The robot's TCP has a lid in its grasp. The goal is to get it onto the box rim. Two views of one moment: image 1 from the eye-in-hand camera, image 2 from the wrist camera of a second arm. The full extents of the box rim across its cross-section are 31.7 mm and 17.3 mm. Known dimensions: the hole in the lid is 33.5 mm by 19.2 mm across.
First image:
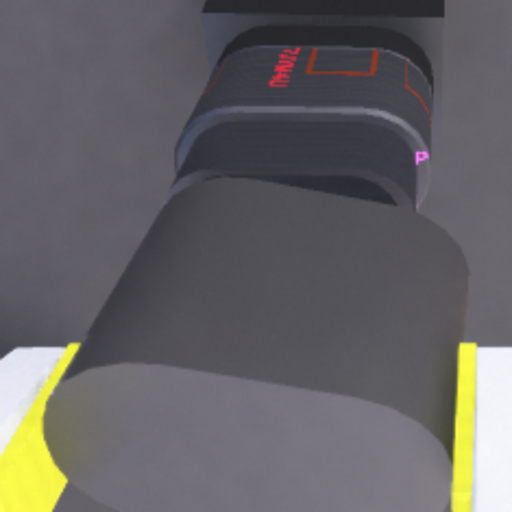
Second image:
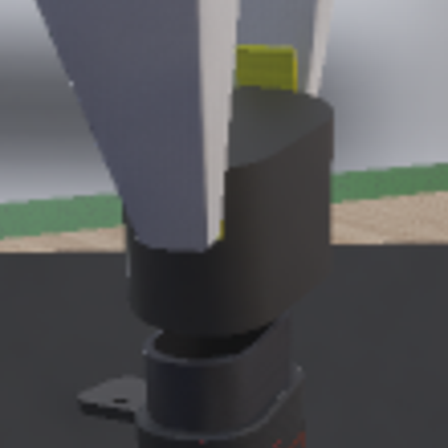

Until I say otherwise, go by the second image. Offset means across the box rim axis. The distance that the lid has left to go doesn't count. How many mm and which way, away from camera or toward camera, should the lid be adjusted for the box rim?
3 mm toward the camera.
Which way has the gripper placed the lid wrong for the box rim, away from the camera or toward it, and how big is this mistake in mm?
Away from the camera, 3 mm.
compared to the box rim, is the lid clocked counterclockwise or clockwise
clockwise
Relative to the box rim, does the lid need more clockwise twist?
No.
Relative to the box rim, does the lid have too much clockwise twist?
Yes.
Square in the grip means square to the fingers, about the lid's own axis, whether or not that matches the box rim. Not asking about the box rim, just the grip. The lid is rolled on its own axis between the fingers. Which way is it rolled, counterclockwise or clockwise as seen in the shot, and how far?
Clockwise, 12°
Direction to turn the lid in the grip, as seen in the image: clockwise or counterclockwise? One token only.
counterclockwise
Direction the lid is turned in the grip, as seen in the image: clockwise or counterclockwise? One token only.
clockwise
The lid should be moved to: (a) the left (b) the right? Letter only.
a
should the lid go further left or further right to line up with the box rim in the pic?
further left
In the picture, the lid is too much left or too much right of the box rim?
Too much right
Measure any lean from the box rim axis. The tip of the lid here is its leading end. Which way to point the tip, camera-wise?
Toward the camera.
